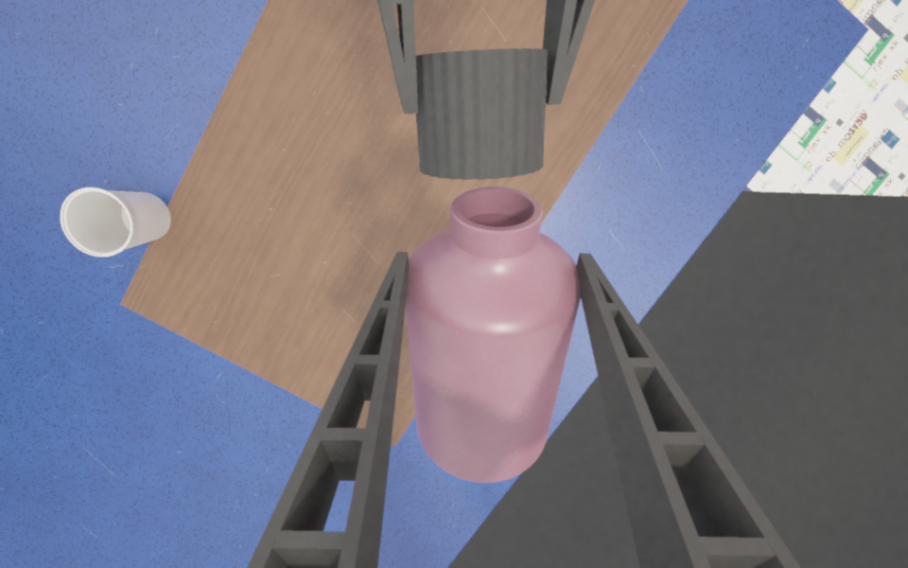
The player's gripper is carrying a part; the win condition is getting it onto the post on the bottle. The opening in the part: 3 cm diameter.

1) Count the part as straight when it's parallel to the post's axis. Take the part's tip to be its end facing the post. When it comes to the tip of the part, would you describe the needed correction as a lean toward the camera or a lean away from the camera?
Away
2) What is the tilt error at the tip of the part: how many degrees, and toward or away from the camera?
15° toward the camera
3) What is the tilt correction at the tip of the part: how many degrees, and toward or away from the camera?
15° away from the camera
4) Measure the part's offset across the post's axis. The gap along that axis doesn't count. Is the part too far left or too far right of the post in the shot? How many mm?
Left, 5.3 mm
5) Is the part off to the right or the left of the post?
It's off to the left.
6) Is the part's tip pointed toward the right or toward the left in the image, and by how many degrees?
Toward the right, 4°
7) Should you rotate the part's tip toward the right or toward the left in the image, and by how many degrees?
Toward the left, 4°
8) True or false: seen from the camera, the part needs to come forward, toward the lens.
True
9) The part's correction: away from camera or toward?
Toward the camera.
